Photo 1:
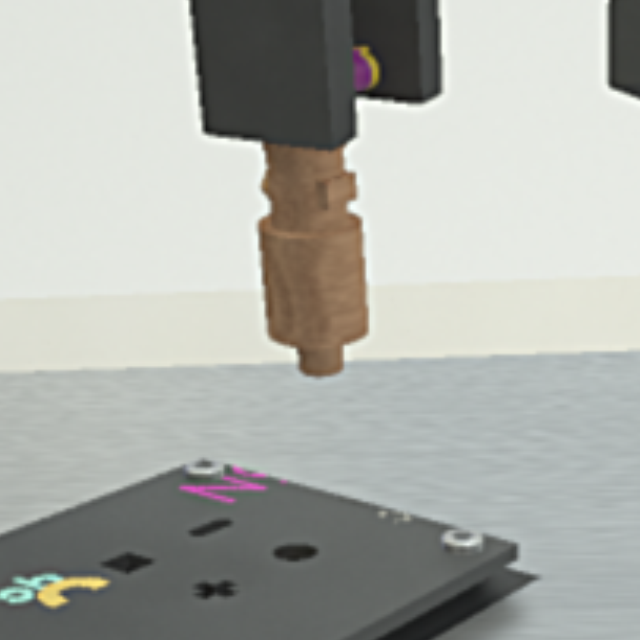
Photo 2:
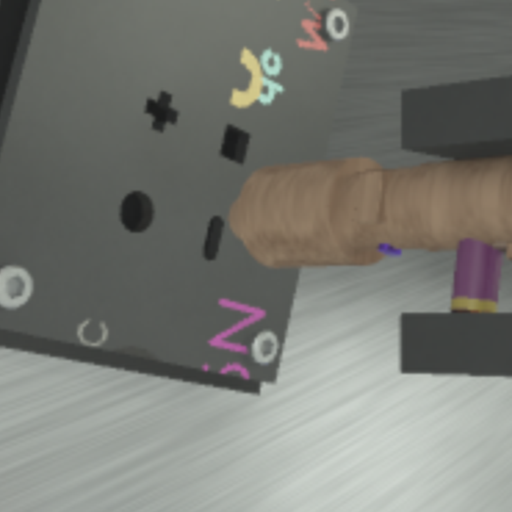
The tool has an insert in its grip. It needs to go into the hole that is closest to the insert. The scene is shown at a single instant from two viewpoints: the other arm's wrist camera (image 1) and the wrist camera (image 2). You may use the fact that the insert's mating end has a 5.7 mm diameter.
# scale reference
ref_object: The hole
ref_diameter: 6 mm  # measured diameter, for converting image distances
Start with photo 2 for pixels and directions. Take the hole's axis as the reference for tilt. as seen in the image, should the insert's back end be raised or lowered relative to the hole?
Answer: it should be lowered.
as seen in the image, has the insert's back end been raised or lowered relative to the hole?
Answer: it's been raised.
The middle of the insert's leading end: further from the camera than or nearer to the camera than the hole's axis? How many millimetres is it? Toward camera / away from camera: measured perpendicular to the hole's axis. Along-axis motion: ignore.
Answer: Nearer, 4.7 mm
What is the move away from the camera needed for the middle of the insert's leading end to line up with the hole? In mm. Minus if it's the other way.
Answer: 4.7
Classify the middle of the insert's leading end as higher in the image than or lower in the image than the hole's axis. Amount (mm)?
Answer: Higher, 0.2 mm
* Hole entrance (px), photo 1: (295, 552)
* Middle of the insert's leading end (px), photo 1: (321, 369)
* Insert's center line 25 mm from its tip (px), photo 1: (306, 179)
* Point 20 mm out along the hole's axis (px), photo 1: (290, 411)
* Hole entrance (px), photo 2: (137, 212)
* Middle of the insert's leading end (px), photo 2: (244, 218)
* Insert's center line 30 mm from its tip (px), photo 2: (437, 206)
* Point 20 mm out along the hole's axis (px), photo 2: (236, 219)
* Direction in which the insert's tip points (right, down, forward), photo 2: [-0.84, 0.02, 0.53]
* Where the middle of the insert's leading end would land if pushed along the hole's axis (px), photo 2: (109, 208)
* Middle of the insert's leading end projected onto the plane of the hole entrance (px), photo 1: (326, 558)
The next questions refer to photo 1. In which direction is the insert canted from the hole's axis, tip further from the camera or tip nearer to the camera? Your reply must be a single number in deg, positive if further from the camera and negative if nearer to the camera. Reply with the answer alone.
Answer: 5
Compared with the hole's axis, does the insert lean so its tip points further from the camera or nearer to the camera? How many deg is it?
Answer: Further, 5 degrees
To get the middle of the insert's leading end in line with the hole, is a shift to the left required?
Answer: Yes
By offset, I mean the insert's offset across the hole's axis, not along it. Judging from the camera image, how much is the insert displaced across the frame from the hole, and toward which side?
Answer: 4.0 mm toward the right
